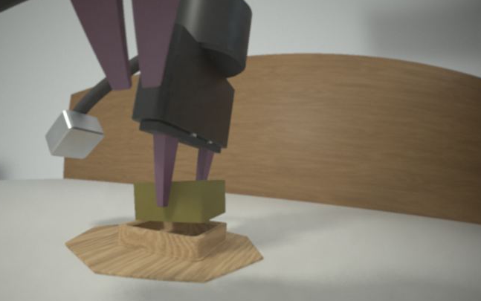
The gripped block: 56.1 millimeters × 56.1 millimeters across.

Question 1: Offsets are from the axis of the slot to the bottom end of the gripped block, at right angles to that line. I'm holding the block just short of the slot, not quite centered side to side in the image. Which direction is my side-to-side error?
Rightward.
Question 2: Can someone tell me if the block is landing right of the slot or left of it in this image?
It's landing right of it.
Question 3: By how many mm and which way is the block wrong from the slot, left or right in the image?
5 mm right
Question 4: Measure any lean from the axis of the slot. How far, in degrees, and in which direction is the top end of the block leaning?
5° to the left
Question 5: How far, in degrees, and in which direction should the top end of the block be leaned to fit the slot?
5° to the right
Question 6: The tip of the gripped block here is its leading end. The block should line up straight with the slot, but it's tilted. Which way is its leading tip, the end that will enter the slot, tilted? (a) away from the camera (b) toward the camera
b
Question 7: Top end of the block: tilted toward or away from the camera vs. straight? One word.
away
